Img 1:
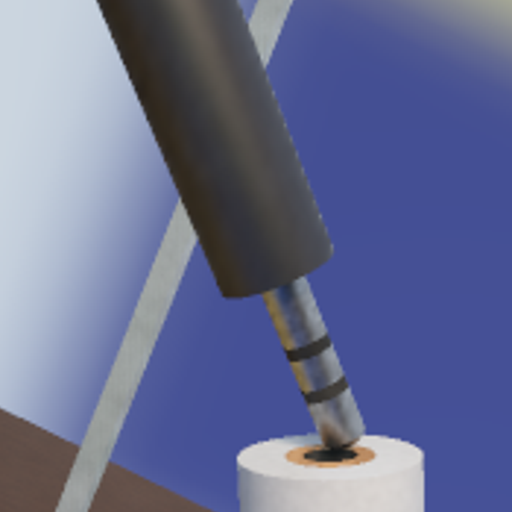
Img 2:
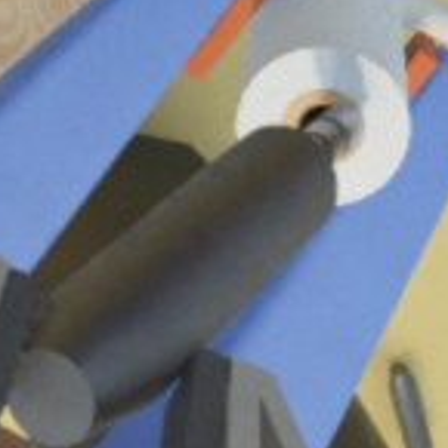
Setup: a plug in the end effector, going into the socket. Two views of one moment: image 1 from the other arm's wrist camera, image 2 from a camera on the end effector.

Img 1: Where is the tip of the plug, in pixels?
(346, 442)
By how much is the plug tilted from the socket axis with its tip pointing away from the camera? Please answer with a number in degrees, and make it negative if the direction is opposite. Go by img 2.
5
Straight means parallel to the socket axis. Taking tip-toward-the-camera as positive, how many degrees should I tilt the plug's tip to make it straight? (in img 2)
5 degrees
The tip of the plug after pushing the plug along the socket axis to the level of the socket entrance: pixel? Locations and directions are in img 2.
(347, 118)
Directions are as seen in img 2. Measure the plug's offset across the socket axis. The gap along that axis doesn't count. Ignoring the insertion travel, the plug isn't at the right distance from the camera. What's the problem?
It's too close to the camera.
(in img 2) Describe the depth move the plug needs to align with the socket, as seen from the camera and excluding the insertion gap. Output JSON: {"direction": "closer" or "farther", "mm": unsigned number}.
{"direction": "farther", "mm": 0.9}
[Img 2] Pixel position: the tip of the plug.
(347, 121)
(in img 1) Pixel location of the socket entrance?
(330, 455)
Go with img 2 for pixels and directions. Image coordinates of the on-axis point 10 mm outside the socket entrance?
(321, 184)
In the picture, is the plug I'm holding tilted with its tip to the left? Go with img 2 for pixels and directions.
No
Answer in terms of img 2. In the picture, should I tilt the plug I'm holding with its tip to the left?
Yes
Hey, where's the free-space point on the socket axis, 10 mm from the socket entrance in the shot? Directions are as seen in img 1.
(326, 322)
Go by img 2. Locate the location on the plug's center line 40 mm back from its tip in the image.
(120, 331)
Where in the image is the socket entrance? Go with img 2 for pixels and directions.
(323, 127)
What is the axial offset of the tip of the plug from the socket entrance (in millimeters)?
0.6 mm
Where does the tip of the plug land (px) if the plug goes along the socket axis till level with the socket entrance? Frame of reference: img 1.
(346, 449)
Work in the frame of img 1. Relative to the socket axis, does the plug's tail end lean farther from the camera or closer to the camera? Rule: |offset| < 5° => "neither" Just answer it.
Closer
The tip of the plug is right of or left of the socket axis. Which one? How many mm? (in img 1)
Right, 1.3 mm
